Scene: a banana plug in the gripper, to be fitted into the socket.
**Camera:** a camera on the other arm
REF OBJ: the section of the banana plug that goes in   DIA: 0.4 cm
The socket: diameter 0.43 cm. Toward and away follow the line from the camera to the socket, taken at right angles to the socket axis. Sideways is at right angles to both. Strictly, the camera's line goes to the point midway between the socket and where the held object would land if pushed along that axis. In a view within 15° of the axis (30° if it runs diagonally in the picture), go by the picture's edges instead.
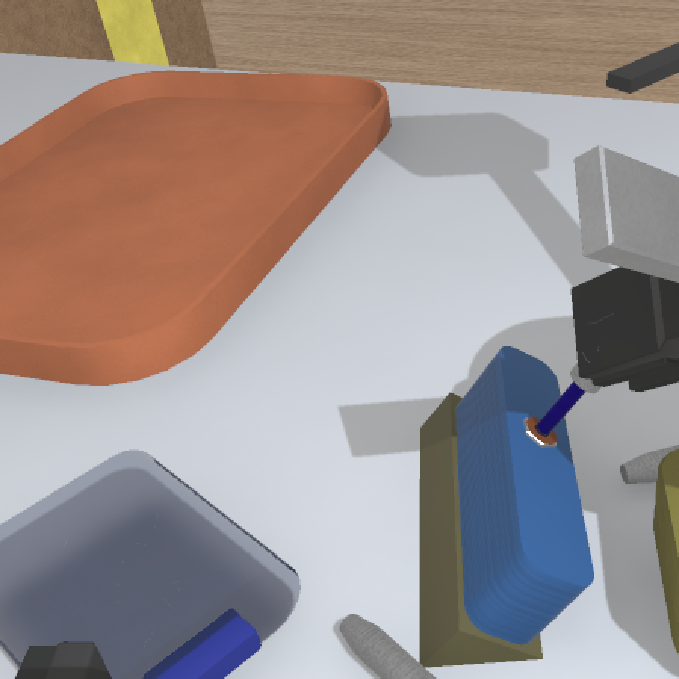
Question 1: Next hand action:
It's lined up and straight, so slide it straight in.
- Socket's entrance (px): (541, 430)
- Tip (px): (542, 430)
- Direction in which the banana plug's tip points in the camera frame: [-0.51, 0.67, 0.53]
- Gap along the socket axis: 0.2 mm
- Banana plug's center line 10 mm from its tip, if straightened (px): (565, 403)
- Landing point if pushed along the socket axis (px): (541, 430)
